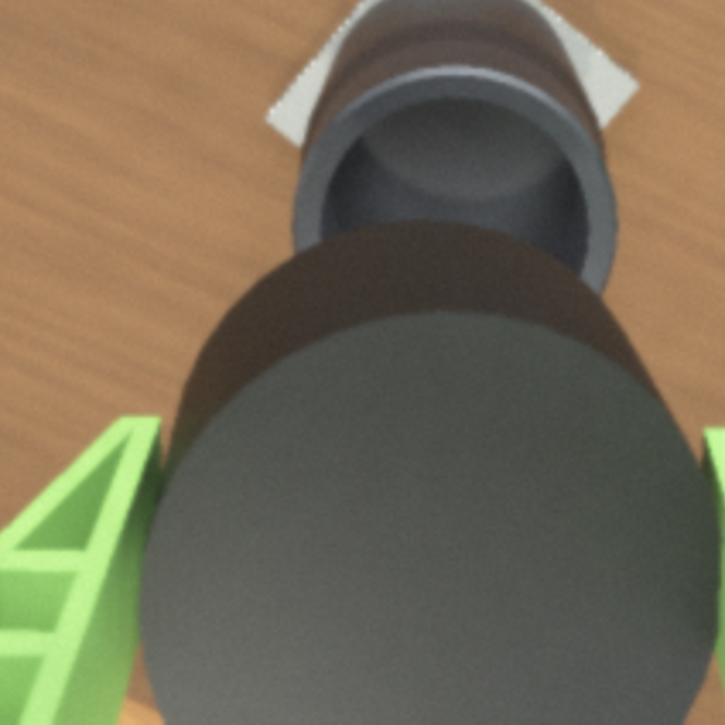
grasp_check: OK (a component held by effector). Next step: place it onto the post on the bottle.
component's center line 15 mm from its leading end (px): (428, 537)
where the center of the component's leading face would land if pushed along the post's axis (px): (423, 294)
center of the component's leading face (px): (416, 455)
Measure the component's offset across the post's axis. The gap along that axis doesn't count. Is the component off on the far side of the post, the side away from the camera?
Yes
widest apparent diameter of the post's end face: 315 px
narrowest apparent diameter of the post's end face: 305 px
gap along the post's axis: 43.5 mm
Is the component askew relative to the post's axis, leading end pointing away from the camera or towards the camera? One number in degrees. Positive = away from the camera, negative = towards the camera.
0
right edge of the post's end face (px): (612, 232)
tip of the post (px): (454, 230)
